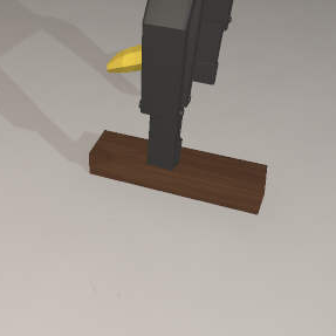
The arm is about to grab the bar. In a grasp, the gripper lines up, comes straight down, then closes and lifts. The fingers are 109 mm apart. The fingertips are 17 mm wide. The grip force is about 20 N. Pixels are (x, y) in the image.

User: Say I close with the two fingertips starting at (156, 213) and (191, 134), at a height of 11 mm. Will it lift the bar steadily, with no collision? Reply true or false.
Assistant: true
